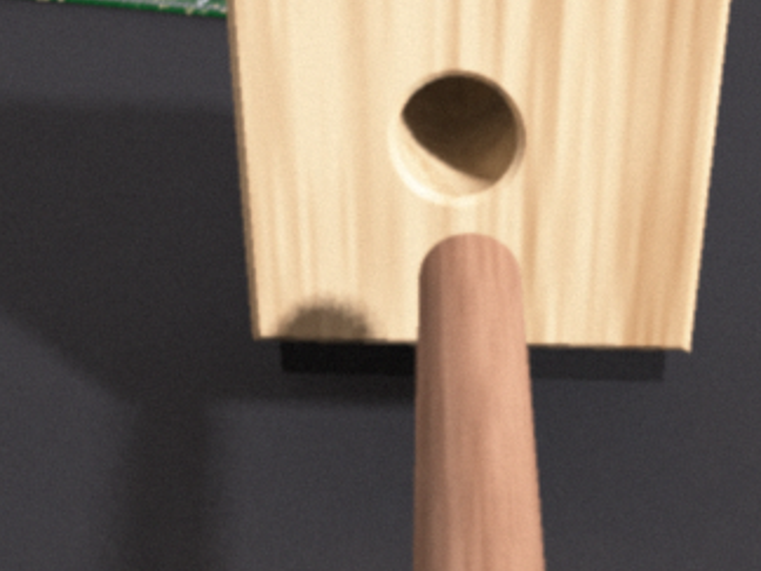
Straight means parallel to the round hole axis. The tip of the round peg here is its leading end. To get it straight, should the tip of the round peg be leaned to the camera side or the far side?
Lean it 7.9° to the far side.
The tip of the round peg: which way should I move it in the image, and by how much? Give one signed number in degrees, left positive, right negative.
-2.2°
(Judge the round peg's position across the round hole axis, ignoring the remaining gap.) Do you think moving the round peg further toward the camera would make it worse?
No
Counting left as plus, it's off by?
-2.0 mm
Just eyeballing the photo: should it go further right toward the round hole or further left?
It should go further left.
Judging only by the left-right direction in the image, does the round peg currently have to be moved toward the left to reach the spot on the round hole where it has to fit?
Yes
